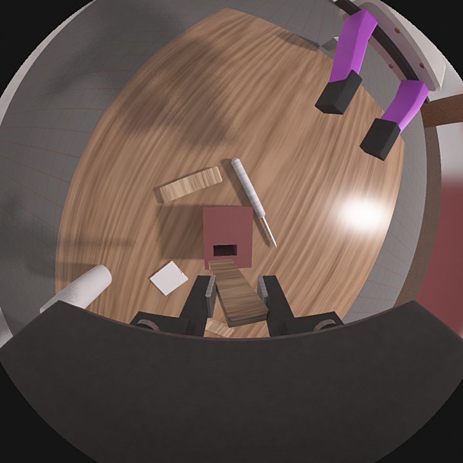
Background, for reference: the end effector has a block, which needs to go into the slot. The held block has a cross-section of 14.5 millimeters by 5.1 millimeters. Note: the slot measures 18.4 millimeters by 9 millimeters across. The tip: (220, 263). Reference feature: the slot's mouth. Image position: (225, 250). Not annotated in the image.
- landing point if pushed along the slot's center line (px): (217, 251)
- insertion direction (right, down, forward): [-0.17, -0.16, 0.97]

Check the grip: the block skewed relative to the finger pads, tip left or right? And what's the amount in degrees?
left, 16°
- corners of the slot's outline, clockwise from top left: (213, 245), (236, 244), (236, 255), (213, 256)
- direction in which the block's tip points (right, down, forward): [-0.27, -0.18, 0.95]
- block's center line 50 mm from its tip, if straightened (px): (230, 311)

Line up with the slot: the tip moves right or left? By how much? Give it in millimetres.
right, 5.8 mm

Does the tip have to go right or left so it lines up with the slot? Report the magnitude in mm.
right, 5.8 mm

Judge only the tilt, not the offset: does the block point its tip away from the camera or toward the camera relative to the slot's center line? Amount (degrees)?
toward, 3°

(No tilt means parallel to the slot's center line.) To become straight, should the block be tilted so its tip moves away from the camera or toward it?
It should be tilted so its tip moves away from the camera.

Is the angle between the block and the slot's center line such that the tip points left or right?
left
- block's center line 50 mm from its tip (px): (245, 311)
